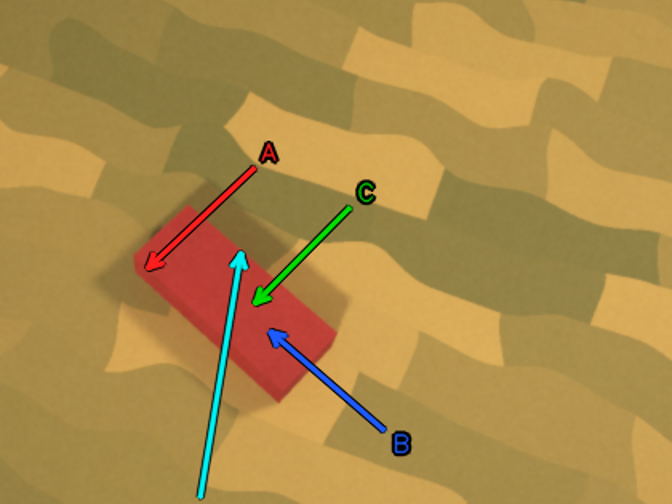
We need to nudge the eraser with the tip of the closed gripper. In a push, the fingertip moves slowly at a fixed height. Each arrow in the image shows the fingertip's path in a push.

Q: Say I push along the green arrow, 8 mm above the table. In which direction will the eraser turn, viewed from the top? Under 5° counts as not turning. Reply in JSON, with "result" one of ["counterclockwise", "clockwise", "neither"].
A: {"result": "clockwise"}
